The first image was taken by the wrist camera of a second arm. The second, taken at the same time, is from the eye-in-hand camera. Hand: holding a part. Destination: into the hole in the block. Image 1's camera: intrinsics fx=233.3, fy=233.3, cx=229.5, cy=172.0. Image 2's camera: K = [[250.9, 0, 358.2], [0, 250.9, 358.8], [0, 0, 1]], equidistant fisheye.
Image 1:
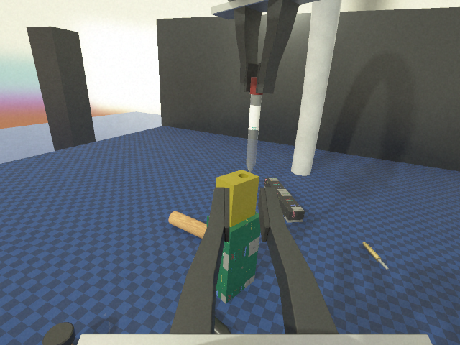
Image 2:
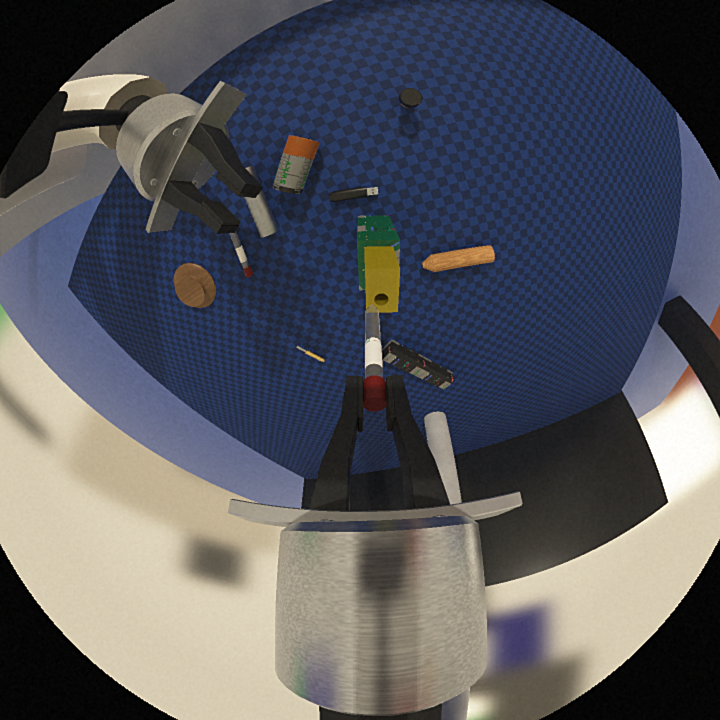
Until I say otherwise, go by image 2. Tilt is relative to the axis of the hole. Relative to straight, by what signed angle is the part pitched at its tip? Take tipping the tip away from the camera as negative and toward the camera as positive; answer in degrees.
-3°
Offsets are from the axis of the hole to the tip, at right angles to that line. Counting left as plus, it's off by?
7.4 mm
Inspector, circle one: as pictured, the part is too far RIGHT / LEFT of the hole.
Left
